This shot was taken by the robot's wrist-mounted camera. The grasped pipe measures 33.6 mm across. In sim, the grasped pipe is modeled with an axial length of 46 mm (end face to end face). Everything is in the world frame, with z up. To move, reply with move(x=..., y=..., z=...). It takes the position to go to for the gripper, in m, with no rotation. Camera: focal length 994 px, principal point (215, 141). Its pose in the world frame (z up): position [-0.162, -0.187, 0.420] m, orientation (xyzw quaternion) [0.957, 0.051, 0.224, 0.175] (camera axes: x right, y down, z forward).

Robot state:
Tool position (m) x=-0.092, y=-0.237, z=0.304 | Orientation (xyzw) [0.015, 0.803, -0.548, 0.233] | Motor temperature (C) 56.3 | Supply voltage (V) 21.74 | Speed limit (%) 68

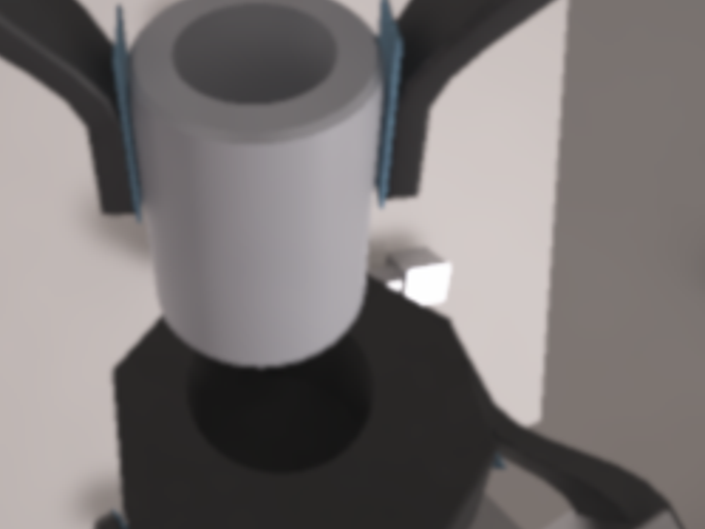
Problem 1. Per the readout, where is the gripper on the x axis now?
-0.092 m
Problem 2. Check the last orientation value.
[0.015, 0.803, -0.548, 0.233]
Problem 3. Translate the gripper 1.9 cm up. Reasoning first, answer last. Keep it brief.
Now at x=-0.092, y=-0.237, z=0.304
Move by x=0.000, y=0.000, z=0.019
x: -0.092 + 0.000 = -0.092
y: -0.237 + 0.000 = -0.237
z: 0.304 + 0.019 = 0.323
Answer: move(x=-0.092, y=-0.237, z=0.323)
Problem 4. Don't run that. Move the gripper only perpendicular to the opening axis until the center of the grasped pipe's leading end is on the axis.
move(x=-0.090, y=-0.237, z=0.307)
